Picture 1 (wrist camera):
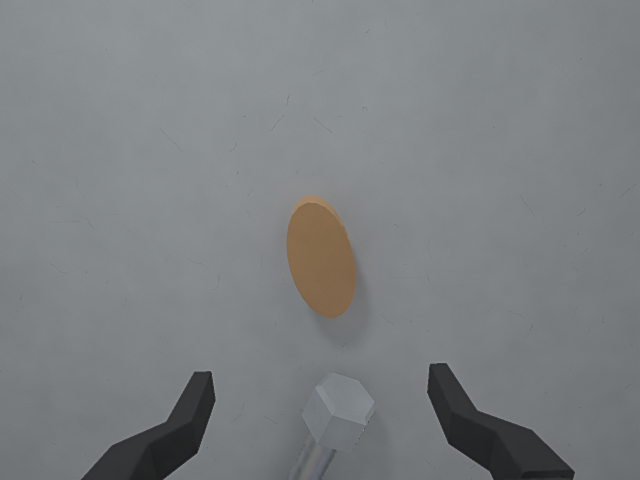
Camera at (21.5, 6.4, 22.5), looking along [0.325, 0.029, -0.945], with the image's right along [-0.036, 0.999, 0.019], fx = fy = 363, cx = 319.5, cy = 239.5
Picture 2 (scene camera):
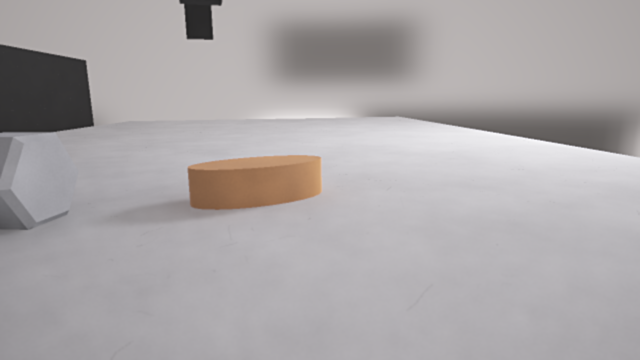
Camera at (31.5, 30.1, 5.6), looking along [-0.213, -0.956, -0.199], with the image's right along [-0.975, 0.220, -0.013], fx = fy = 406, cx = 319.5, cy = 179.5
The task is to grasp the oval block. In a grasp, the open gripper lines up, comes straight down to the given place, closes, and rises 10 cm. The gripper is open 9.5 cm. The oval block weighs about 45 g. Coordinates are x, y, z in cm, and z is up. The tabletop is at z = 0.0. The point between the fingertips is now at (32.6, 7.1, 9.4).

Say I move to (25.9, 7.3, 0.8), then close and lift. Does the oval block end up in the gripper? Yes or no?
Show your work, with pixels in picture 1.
Open fingertips: (246, 196) and (402, 191)
Their height above the table: 0.8 cm
Way in: clear.
The fingers overlap it by 1.3 cm from their tips.
They meet a corner or a slope.
That's too steep for friction to hold.
Answer: No

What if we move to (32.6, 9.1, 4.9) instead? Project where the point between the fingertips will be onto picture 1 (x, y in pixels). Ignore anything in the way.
(354, 327)

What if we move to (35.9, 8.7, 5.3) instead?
(345, 379)

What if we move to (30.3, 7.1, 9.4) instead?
(323, 336)

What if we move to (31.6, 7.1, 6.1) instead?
(320, 322)
